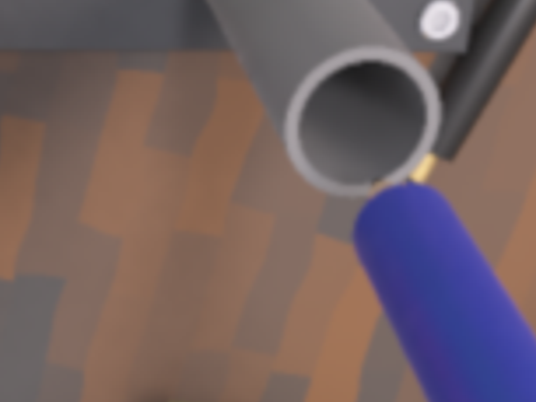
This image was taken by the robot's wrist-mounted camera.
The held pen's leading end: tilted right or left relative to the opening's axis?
right
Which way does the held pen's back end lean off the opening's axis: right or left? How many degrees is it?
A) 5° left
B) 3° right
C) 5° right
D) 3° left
D
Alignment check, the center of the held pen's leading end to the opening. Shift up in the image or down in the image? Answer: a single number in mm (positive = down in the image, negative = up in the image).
-3.5
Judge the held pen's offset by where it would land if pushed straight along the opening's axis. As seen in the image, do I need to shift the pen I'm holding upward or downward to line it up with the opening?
upward
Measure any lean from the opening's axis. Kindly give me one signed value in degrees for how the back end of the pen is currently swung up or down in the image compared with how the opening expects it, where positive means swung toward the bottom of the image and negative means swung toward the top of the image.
-2°
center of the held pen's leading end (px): [376, 183]
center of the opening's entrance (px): [362, 123]
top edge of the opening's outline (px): [369, 59]
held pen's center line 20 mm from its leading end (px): [419, 259]
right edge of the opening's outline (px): [427, 121]
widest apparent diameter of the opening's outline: 136 px
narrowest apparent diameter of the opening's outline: 118 px
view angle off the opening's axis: 26°
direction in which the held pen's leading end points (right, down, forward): [-0.05, -0.53, 0.85]
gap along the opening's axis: 8.2 mm
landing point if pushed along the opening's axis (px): [358, 154]
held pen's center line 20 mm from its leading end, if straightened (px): [427, 265]
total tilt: 3°
